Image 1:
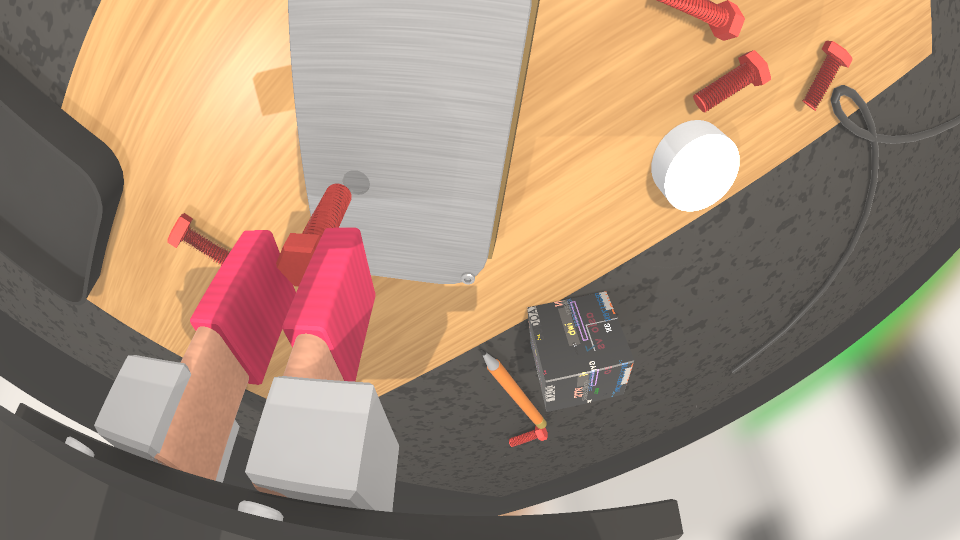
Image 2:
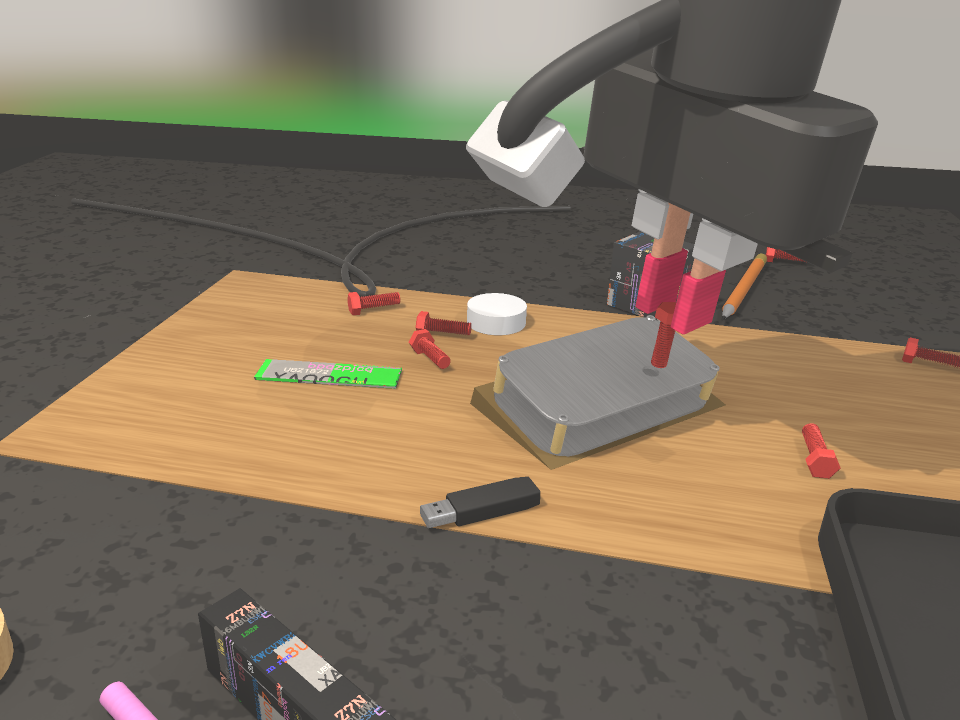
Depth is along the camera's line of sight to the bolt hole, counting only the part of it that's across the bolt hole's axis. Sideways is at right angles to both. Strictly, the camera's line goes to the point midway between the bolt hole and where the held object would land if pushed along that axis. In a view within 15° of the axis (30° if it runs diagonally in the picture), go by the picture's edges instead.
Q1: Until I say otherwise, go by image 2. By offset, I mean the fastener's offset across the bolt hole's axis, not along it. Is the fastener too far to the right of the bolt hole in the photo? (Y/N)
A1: Y
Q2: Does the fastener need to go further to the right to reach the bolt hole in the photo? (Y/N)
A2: N
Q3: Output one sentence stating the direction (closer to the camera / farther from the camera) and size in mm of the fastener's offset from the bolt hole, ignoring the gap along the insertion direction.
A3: The fastener is 1.7 mm closer to the camera.
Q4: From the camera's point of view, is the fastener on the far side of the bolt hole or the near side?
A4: The near side
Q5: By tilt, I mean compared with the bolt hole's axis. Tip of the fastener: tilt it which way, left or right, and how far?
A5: 3° to the left
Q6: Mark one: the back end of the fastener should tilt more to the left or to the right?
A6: right
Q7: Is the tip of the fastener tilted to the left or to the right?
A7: The tip is tilted to the right.
